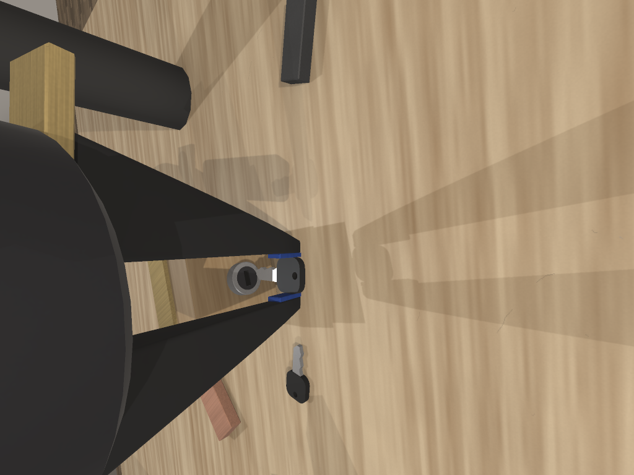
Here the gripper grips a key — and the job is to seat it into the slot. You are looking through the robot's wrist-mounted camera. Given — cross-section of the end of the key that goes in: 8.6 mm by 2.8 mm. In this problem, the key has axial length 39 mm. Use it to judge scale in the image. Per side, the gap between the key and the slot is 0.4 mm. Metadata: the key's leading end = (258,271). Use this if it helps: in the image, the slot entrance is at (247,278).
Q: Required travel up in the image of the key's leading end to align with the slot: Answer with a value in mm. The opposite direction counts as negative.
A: -2.5

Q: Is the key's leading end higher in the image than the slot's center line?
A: yes

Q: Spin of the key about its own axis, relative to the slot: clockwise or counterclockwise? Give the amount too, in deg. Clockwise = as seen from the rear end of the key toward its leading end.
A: clockwise, 7 degrees

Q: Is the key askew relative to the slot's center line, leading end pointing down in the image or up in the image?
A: up

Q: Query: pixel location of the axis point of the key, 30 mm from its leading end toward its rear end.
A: (290,275)

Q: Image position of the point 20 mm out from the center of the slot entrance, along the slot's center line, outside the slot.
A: (266,275)

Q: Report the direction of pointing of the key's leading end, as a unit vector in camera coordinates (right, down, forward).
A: [-0.70, 0.02, 0.71]

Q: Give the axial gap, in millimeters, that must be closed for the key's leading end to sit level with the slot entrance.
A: 12.0 mm

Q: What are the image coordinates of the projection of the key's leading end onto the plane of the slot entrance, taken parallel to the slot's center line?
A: (247,273)

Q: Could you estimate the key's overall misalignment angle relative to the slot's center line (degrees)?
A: 9 degrees
